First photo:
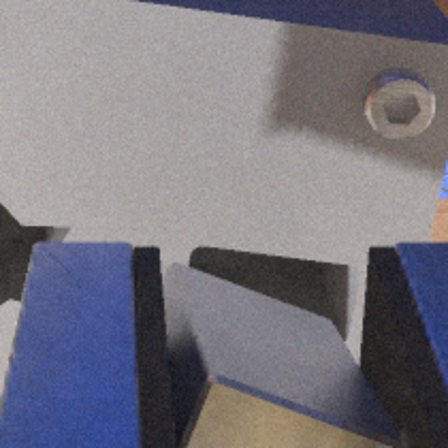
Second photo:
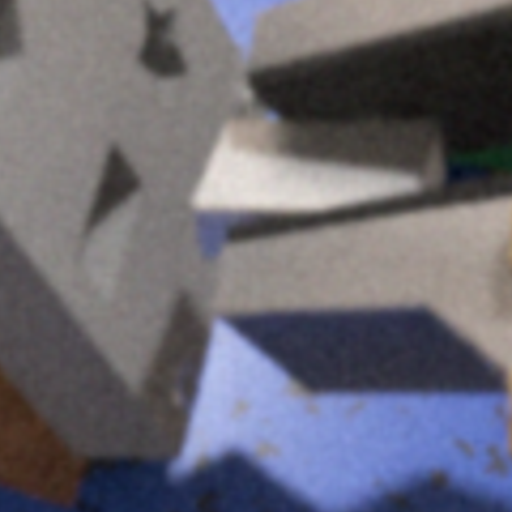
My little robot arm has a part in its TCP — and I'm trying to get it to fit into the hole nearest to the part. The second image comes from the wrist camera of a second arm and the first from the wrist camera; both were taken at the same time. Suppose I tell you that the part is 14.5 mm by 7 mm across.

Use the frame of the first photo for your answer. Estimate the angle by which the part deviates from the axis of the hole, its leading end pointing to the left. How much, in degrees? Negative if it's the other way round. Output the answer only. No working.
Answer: 5
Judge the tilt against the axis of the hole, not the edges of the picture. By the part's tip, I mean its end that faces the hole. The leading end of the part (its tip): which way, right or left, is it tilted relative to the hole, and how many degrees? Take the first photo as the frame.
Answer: Left, 5°
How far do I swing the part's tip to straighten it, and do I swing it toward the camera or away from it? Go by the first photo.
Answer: 9°, toward the camera
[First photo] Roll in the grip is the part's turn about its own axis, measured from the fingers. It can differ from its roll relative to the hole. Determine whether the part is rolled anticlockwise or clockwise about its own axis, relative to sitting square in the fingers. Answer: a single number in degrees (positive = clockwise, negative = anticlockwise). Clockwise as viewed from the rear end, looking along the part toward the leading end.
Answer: 22
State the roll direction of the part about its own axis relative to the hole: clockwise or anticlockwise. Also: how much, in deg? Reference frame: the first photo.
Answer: clockwise, 13 degrees
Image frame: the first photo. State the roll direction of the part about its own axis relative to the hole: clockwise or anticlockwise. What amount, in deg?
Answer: clockwise, 13 degrees
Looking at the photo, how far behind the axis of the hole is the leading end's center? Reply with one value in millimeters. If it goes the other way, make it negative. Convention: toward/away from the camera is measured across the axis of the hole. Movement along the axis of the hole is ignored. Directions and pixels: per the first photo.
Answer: -3.7
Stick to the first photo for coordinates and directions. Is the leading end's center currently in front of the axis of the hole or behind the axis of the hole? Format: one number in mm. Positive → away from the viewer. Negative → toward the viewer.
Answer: -3.7
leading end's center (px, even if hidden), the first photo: (236, 329)
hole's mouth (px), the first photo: (269, 295)
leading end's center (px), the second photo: (213, 187)
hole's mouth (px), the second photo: (111, 219)
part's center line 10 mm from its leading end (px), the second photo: (314, 190)
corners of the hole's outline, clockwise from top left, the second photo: (112, 137), (144, 185), (109, 302), (76, 256)
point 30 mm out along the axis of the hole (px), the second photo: (409, 189)
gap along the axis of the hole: 9.3 mm
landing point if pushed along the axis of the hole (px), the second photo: (130, 197)
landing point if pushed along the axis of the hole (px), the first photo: (222, 267)
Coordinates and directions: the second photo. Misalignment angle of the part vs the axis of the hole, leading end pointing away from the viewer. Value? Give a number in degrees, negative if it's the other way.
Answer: -7
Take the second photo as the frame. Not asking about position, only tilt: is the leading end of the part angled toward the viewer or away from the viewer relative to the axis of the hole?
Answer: toward
